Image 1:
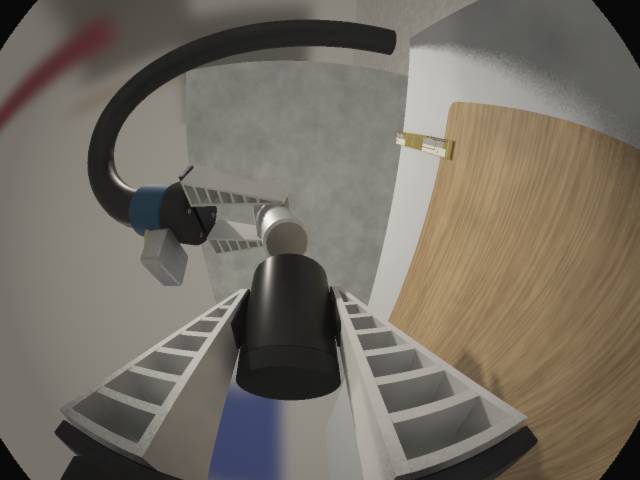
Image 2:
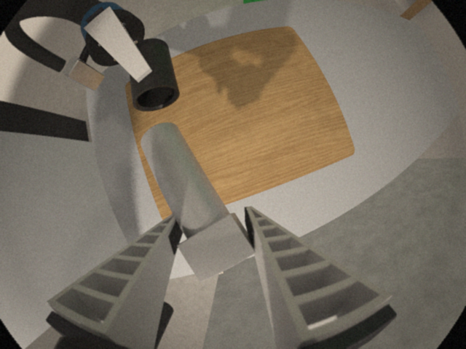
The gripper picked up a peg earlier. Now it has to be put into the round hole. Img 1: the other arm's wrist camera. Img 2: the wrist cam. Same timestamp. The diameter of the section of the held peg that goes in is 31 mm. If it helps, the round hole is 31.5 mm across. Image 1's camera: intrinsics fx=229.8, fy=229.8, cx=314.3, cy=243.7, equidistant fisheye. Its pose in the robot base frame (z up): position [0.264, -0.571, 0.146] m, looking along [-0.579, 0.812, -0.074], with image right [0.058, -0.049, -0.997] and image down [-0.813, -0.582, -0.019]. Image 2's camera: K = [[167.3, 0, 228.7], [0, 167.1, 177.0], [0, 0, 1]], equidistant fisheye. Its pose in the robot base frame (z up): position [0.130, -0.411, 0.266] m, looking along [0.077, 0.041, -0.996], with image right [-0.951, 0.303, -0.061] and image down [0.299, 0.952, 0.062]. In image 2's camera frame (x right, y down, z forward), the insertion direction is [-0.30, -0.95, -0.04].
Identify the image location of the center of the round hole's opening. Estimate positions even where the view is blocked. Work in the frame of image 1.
(290, 282)
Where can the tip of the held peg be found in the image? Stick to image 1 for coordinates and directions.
(287, 242)
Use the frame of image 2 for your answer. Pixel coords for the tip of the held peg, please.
(159, 135)
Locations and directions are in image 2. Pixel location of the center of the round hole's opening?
(156, 99)
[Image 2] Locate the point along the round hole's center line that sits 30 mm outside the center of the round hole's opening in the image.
(163, 132)
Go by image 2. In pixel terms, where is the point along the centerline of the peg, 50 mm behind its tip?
(188, 192)
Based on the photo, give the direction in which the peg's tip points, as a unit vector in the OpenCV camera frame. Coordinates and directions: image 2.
[-0.53, -0.82, 0.21]
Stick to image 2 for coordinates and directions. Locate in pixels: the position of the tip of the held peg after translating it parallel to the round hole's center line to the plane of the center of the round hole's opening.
(151, 100)
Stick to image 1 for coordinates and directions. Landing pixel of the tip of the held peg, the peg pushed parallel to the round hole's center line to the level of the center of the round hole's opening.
(284, 278)
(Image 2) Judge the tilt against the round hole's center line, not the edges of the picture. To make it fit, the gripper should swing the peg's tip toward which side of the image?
Right
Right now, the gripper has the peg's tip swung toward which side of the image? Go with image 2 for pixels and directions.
Left
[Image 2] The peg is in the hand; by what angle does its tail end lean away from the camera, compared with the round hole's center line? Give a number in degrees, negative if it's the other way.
-18.7
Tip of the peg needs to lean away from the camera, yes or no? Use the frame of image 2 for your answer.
No
